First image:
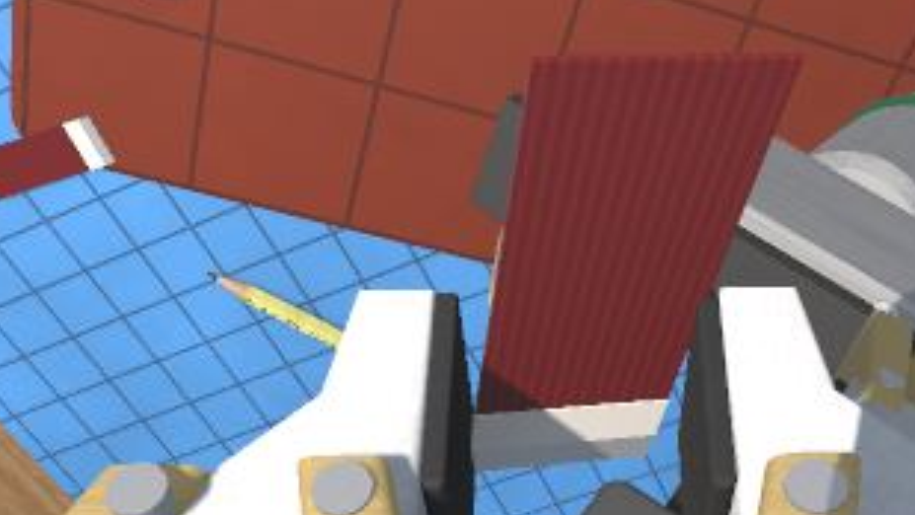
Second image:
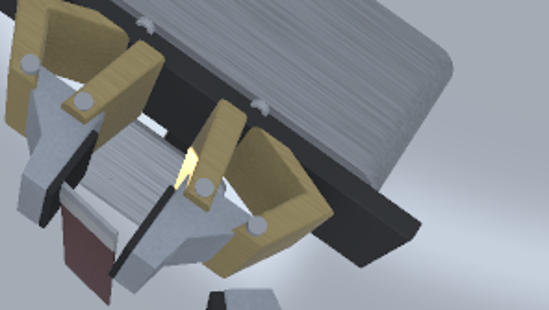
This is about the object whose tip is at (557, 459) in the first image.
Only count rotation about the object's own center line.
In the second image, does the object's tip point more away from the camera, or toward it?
Toward
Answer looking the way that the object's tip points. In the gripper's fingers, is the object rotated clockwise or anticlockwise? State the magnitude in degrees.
11 degrees anticlockwise
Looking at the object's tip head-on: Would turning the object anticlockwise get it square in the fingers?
Yes
